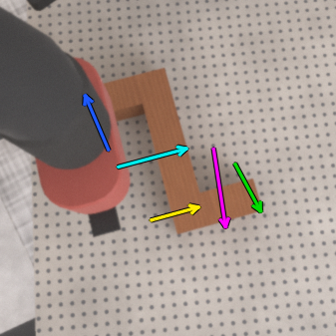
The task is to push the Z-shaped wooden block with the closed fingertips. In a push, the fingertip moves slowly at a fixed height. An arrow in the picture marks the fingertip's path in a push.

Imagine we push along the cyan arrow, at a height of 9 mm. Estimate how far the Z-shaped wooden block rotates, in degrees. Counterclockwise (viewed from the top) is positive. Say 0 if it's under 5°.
0
